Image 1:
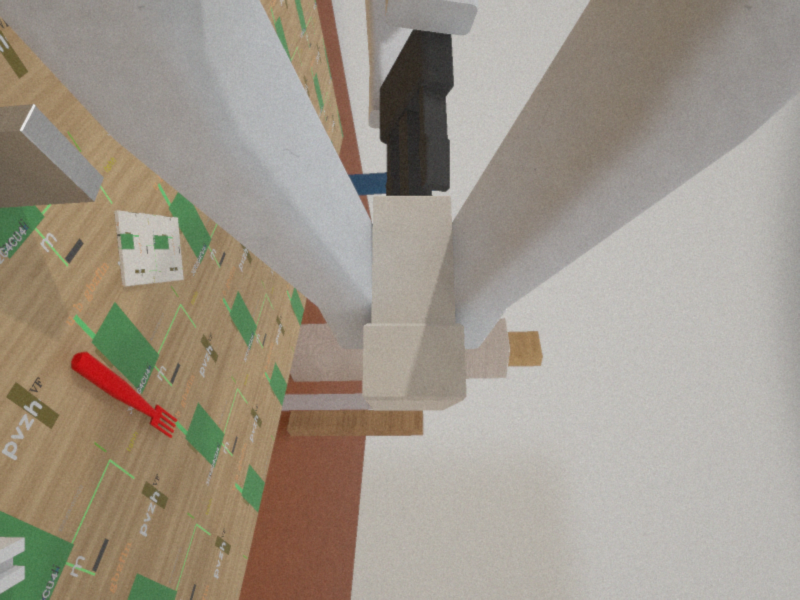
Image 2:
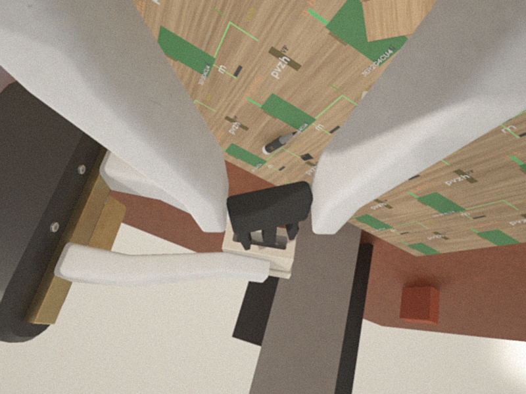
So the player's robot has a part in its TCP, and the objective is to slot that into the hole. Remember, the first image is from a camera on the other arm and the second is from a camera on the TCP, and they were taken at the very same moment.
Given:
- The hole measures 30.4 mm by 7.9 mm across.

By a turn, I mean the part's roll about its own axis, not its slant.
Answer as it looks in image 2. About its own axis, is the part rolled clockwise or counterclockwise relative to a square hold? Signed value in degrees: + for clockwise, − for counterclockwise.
-14
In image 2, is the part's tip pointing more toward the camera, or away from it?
Away
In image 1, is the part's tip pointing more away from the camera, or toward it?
Toward
